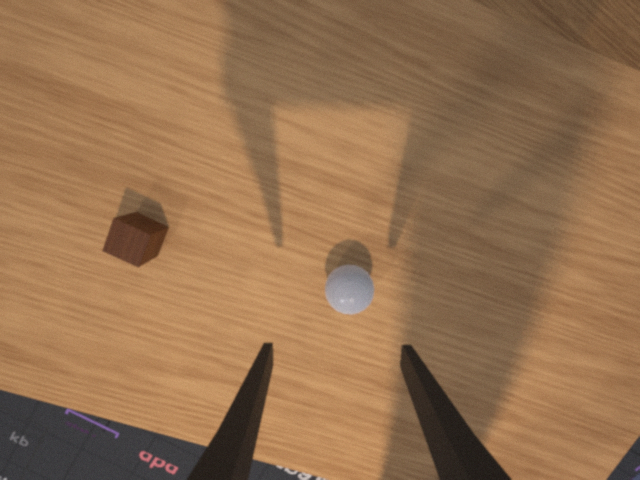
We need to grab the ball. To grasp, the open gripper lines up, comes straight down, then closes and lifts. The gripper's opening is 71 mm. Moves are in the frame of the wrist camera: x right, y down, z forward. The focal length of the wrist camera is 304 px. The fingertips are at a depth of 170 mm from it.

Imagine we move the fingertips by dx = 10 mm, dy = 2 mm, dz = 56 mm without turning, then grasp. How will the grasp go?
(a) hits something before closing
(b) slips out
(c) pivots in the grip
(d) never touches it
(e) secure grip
d

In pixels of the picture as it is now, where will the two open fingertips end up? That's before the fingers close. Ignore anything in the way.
(298, 327) and (394, 328)

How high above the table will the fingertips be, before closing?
20 mm

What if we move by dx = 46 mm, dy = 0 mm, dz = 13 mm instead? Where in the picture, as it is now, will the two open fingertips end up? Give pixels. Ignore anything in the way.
(353, 345) and (472, 346)

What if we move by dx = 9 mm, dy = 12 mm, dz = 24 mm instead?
(293, 358) and (405, 360)
